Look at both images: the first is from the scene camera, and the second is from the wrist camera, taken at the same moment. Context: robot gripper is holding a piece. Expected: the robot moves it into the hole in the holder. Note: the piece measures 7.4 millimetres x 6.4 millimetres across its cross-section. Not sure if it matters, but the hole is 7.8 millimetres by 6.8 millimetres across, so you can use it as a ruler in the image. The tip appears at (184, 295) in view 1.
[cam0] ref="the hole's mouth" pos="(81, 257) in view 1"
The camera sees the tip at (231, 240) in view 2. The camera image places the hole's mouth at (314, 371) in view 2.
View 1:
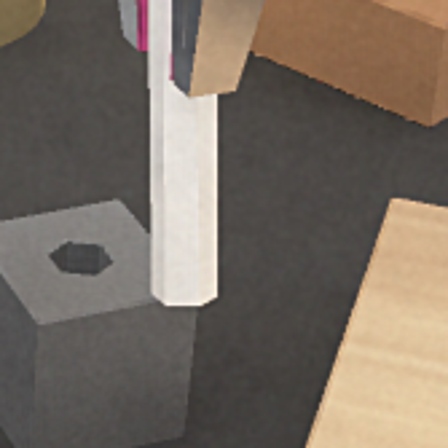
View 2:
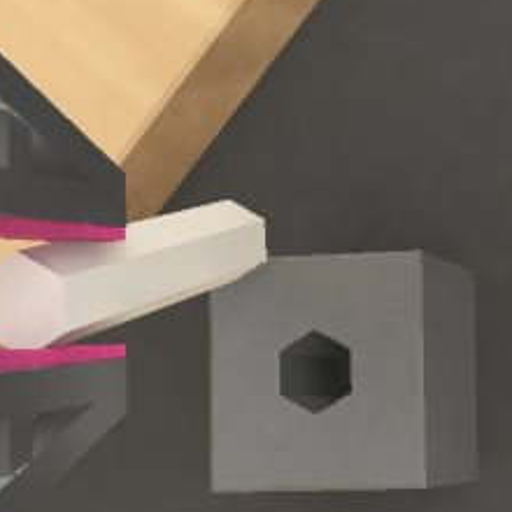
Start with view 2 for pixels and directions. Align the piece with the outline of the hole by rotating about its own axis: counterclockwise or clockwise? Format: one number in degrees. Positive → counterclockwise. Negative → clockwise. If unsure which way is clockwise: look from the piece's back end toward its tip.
+2

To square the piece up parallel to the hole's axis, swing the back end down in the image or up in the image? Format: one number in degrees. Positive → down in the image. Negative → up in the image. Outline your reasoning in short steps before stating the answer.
Tip at (231, 240)
30 mm back along its center line: (74, 288)
If it were straight, that would be at (75, 192)
The difference has a component of 94.6 px down in the image
At about 13.82 px/mm, that's 94.6 / 13.82 = 6.8 mm
Its back end leans asin(6.8 / 30) = 13° that way, so its tip points up in the image
Answer: -13

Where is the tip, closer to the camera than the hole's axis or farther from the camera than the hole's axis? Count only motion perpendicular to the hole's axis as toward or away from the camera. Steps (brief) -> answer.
View 2: tip at (231, 240), hole at (314, 371)
View 1: tip at (184, 295), hole at (81, 257)
Let g be the gap along the axis, d the offset away from view 2's camera, and s the offset downward in view 2
s ≈ -10.2 mm
In view 2 it looks 8.7 mm out along the axis: 0.32 g + 0.94 d + 0.11 s = 8.7
In view 1 it looks -3.4 mm out along the axis: 0.83 g + 0.13 d + 0.54 s = -3.4
Solving: g = 1.0 mm, d = 10.1 mm
Answer: Farther

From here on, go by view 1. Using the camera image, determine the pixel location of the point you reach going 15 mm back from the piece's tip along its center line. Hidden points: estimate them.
(183, 173)

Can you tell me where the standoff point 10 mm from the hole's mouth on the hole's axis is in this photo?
(86, 186)

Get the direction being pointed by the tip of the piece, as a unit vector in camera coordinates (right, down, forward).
[0.08, 0.95, 0.32]

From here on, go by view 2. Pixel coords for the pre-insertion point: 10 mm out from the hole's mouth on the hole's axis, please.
(275, 368)

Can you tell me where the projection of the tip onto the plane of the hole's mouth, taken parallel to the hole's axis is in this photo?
(236, 241)

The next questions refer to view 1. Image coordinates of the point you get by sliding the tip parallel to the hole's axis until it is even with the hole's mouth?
(183, 302)
